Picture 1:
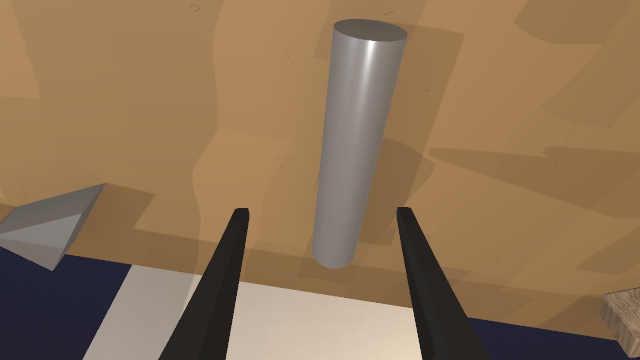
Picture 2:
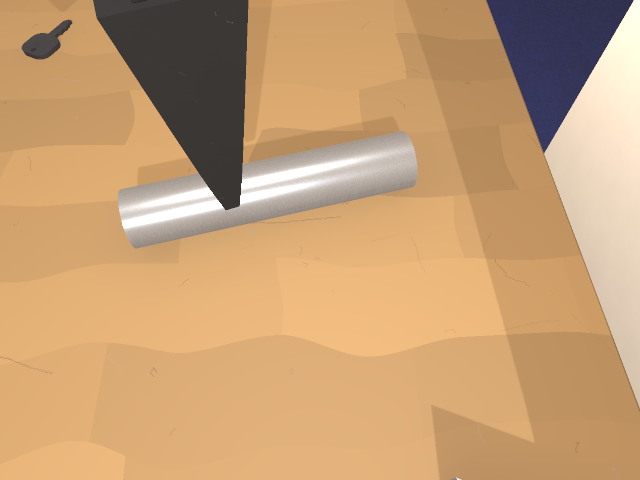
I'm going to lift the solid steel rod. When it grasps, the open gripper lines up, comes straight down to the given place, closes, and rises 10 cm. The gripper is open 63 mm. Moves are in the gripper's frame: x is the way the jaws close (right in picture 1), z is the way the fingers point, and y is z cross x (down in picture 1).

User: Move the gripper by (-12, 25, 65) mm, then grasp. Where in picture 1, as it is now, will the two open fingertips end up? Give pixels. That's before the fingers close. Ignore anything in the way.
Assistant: (253, 164) and (353, 163)

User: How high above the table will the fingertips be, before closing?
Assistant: 15 mm

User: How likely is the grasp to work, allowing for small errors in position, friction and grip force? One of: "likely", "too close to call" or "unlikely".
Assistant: unlikely
